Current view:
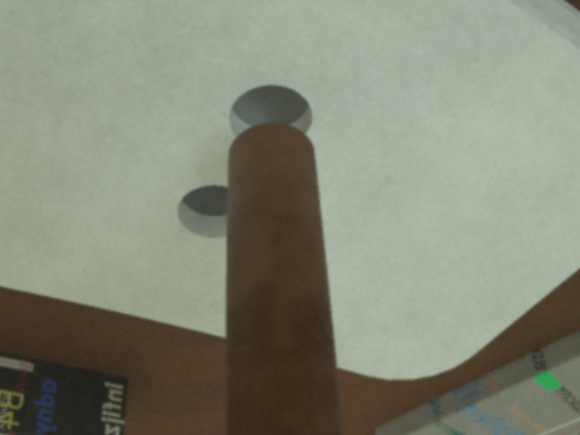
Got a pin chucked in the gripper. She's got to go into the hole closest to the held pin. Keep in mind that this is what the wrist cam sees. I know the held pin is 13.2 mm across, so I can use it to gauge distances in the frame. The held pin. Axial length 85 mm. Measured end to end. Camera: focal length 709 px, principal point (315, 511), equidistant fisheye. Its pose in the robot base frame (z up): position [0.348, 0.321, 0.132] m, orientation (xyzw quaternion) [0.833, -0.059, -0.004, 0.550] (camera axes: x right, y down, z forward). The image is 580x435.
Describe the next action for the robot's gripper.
It's lined up and straight, so push it straight in.
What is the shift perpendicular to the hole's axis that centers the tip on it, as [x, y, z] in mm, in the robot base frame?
[0.0, -0.1, 0.0]
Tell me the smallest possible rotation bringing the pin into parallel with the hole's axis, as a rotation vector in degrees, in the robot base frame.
[0, 0, 0]
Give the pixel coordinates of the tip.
(271, 156)
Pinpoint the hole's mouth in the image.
(270, 118)
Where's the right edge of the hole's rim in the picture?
(312, 117)
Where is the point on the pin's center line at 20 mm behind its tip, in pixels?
(275, 246)
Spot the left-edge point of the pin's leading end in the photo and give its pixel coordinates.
(228, 158)
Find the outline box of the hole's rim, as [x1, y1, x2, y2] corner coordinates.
[229, 85, 312, 149]
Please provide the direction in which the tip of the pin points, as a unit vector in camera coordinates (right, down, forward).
[-0.07, -0.92, 0.39]
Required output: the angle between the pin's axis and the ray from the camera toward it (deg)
38
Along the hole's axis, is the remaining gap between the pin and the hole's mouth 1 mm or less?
no
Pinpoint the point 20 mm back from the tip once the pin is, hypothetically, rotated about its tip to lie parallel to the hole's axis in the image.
(274, 246)
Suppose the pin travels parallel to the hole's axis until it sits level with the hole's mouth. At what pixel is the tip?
(270, 117)
